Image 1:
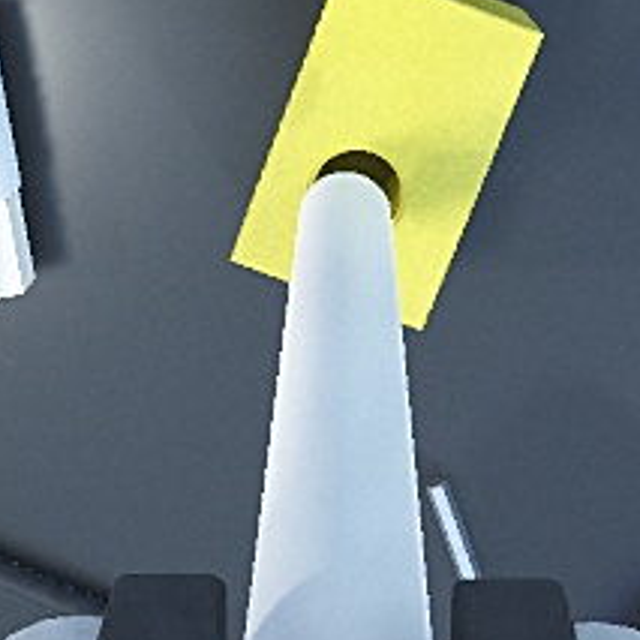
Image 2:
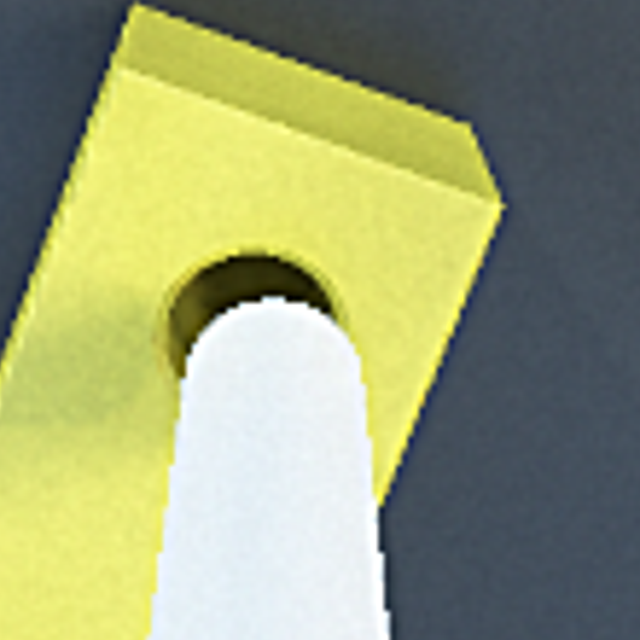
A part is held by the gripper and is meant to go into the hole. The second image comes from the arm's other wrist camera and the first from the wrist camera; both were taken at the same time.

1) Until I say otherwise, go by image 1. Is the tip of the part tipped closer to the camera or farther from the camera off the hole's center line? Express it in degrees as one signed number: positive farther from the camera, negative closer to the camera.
-1.4

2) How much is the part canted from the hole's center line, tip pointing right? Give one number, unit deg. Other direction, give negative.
-1.3

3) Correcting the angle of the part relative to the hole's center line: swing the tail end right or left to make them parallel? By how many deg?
1.3° left

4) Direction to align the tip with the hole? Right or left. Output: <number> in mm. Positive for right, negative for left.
1.3
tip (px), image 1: (345,216)
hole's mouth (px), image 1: (356,195)
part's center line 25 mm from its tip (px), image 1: (343,290)
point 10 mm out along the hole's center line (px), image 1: (355,216)
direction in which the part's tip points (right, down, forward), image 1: [0.00, -0.20, 0.98]
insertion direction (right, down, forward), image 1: [0.02, -0.17, 0.99]
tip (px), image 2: (273,385)
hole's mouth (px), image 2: (252,340)
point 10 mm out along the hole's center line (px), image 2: (253,388)
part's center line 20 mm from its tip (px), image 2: (271,492)
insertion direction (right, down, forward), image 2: [-0.02, -0.22, 0.97]
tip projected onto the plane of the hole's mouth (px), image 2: (271,340)
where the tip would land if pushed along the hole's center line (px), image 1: (346,195)

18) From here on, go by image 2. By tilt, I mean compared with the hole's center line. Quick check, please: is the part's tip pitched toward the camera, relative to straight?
No

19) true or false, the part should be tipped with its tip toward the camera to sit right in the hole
true
